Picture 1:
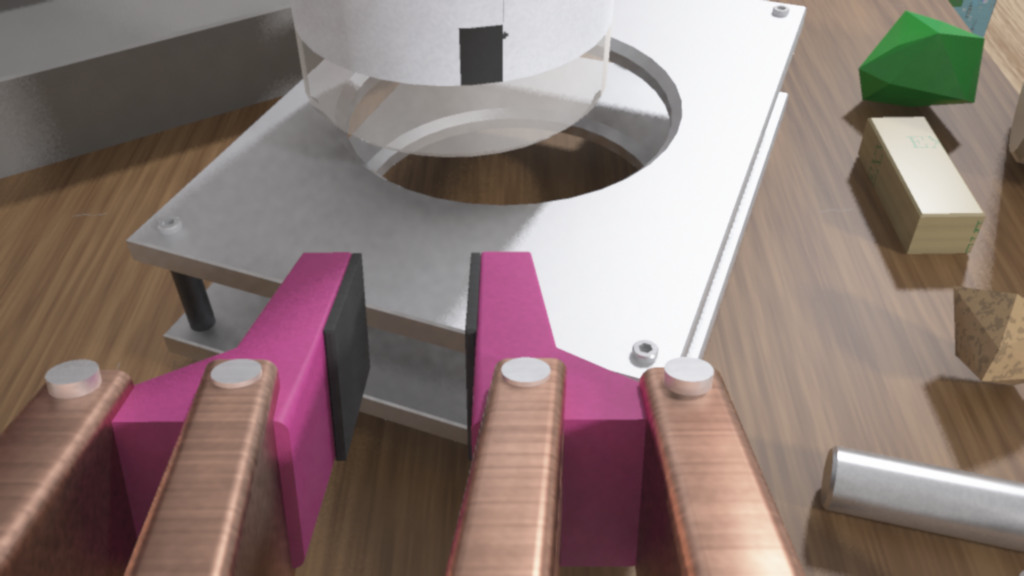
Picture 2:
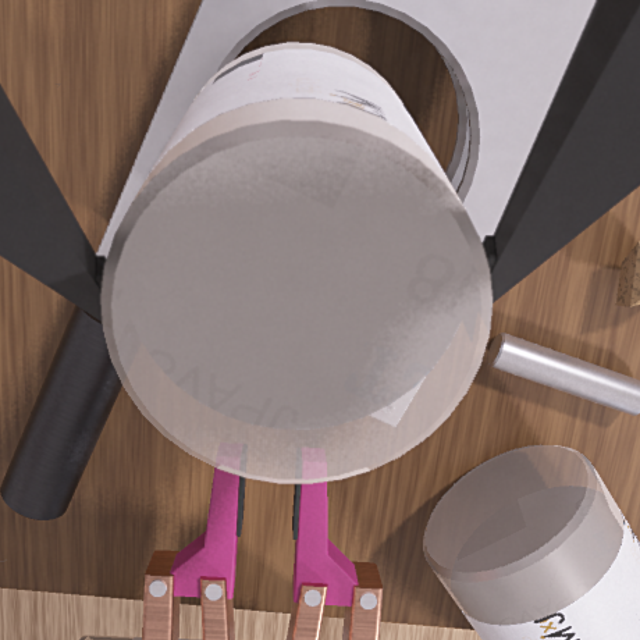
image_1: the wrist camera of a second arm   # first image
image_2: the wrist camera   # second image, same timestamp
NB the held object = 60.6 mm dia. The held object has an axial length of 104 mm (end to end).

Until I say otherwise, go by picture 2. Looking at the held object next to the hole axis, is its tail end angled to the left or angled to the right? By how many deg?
1 degree right
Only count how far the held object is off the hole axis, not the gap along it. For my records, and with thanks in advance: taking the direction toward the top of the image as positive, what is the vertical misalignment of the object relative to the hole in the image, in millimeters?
-3.3 mm
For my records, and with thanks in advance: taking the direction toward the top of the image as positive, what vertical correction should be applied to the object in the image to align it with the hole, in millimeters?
+3.3 mm
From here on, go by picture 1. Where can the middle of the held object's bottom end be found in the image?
(456, 77)
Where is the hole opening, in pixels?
(508, 100)
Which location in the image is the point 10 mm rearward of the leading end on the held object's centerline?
(455, 32)
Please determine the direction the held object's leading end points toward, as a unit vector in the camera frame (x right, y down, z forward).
[-0.01, 0.74, 0.67]
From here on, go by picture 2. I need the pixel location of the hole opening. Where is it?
(338, 146)
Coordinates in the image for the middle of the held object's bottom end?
(296, 165)
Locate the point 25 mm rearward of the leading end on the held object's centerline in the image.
(296, 190)
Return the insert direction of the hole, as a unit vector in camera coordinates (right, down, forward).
[0.04, -0.39, 0.92]
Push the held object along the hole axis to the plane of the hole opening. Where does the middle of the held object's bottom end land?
(297, 158)
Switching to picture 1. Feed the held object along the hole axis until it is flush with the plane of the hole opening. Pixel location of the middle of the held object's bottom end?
(458, 111)
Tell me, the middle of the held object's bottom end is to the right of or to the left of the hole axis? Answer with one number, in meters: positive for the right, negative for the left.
-0.0105
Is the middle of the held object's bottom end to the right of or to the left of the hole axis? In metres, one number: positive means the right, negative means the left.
-0.0105
